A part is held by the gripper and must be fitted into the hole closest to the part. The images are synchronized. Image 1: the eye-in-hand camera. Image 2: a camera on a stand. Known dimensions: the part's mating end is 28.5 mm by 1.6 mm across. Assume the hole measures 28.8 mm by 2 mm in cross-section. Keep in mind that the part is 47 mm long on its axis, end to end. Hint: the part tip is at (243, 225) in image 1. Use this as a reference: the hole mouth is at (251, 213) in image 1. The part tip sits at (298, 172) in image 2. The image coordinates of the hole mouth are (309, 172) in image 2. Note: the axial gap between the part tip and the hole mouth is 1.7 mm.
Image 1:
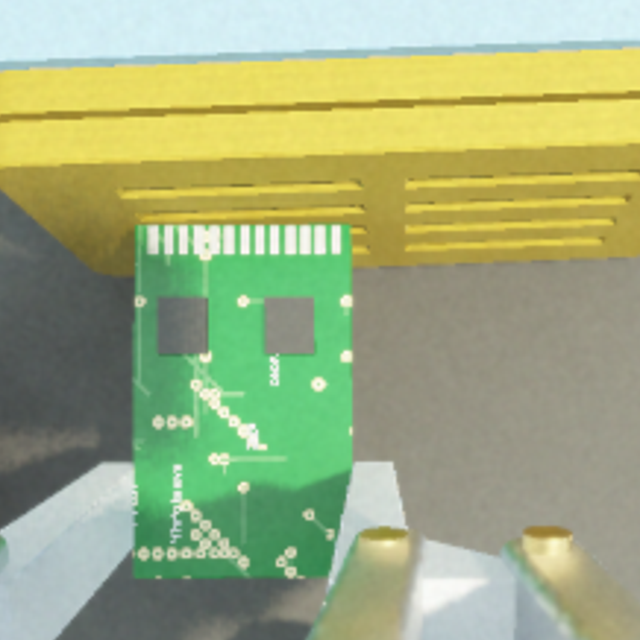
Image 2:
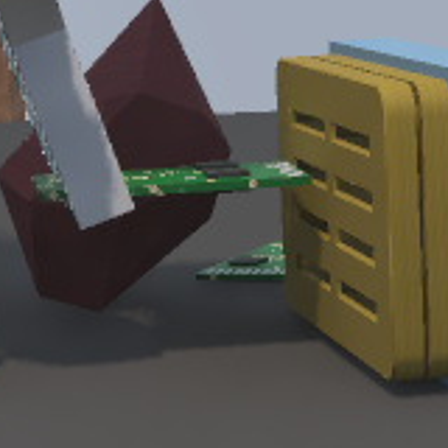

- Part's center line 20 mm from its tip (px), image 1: (243, 374)
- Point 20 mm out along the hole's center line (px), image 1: (256, 361)
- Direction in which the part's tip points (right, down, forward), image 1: [-0.01, -1.00, 0.04]
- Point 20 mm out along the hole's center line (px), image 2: (198, 179)
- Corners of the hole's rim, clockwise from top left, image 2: (293, 160), (325, 174), (325, 186), (293, 170)
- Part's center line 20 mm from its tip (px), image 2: (187, 179)
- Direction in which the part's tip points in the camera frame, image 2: [0.99, -0.06, 0.10]
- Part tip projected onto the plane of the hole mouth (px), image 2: (307, 172)
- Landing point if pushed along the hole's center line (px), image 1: (243, 213)

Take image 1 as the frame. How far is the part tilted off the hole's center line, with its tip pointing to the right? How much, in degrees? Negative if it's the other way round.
2
